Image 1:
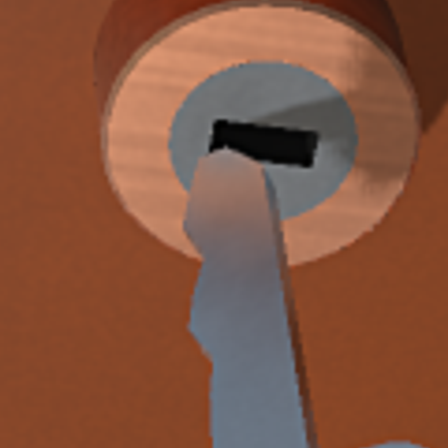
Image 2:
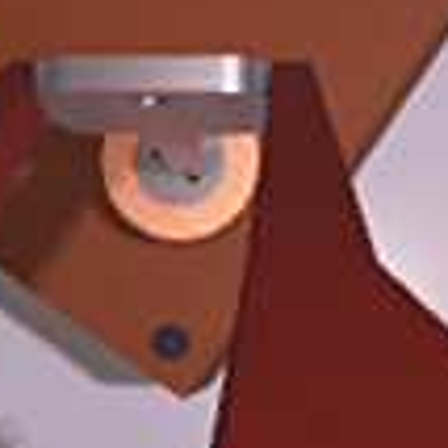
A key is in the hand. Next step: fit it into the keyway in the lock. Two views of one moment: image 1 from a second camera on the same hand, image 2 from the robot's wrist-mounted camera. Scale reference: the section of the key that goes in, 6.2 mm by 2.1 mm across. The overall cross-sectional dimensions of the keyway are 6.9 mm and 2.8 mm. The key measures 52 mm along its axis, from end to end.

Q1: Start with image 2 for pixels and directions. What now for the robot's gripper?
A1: Swing the key's rear end 3° down in the image, pivoting on its tip. Twist it 34° clockwise, as seen from its rear end. Shift the key 2.8 mm left and 1.1 mm up in the image. Then push it straight in.
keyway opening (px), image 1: (263, 143)
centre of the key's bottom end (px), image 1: (219, 164)
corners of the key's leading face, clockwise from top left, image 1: (199, 157), (226, 147), (239, 171), (213, 182)
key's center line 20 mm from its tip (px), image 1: (249, 375)
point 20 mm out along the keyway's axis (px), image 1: (299, 333)
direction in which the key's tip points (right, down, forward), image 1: [-0.19, -0.75, 0.63]
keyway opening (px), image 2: (179, 160)
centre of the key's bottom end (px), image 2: (199, 166)
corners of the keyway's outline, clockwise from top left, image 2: (163, 135), (207, 166), (195, 184), (151, 153)
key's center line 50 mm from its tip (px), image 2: (148, 79)
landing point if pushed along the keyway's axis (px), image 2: (201, 168)
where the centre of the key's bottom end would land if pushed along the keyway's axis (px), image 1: (216, 147)

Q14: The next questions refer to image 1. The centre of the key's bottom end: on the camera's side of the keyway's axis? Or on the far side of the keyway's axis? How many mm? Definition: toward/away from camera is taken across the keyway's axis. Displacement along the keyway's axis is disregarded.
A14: camera's side, 0.2 mm
